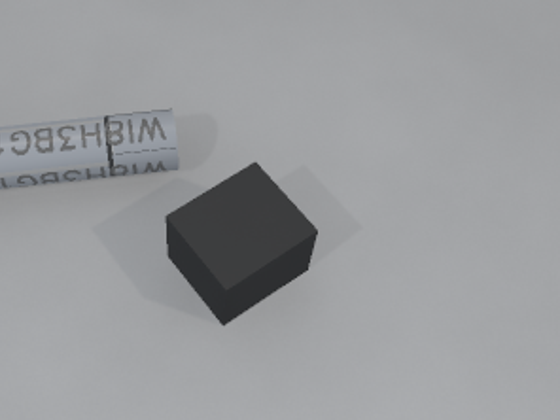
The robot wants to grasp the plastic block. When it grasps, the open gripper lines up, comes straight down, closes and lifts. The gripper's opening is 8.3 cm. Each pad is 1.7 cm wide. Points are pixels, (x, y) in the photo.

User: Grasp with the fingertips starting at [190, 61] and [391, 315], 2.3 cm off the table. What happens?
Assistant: The fingers miss it, and close on air.
